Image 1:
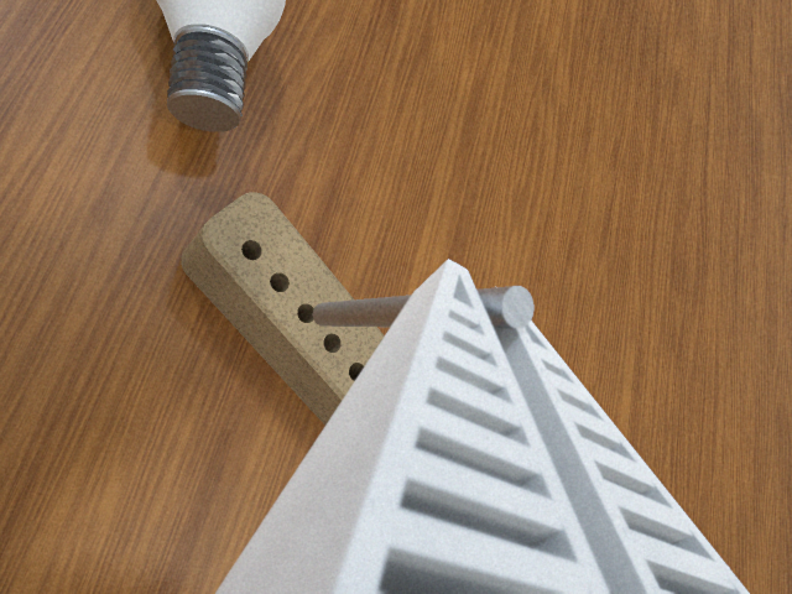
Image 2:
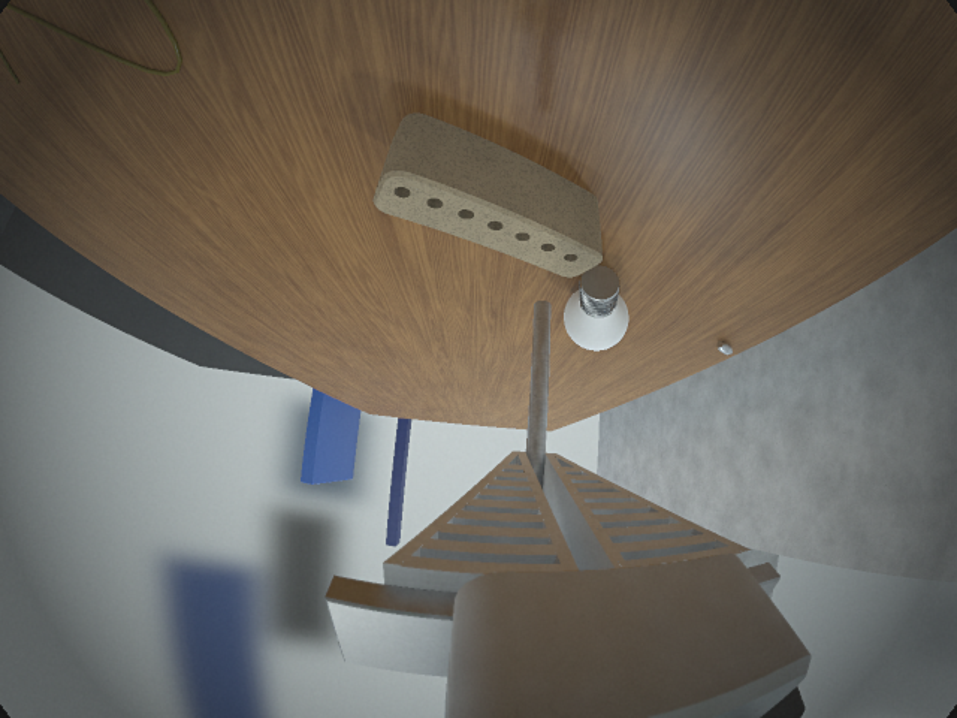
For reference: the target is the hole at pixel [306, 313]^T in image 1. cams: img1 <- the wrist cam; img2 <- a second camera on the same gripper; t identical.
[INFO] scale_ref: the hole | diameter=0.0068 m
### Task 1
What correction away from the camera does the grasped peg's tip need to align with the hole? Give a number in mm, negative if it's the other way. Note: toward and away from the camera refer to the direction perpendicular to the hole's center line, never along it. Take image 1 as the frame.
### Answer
11.7
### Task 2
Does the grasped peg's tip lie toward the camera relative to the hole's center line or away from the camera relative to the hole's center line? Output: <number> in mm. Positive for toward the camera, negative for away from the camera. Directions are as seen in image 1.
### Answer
11.7
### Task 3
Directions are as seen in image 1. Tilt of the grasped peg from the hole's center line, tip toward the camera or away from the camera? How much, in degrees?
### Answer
away, 4°
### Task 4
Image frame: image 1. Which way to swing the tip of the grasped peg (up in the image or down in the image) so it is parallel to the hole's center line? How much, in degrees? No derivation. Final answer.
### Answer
down, 6°
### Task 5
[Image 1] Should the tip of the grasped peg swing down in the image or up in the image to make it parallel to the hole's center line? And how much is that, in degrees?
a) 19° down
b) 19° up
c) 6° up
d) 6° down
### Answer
d
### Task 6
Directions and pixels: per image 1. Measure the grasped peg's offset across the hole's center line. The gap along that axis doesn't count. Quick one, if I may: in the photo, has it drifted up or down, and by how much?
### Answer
Down, 2.0 mm
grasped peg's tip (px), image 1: [323, 314]
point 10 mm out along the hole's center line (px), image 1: [318, 309]
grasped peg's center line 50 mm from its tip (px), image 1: [429, 310]
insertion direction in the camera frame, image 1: [-0.53, 0.16, 0.84]
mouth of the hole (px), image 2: [522, 236]
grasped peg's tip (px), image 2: [542, 304]
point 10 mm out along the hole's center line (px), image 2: [521, 255]
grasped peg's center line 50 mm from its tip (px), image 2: [536, 437]
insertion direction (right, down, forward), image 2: [0.09, -0.96, 0.27]
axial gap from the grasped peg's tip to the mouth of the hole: 36.3 mm
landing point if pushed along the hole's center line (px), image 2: [543, 227]
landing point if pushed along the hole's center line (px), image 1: [277, 329]
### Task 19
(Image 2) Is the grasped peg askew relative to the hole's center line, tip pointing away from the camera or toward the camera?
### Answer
away
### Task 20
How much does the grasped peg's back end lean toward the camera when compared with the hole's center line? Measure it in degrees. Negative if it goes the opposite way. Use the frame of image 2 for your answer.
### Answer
7
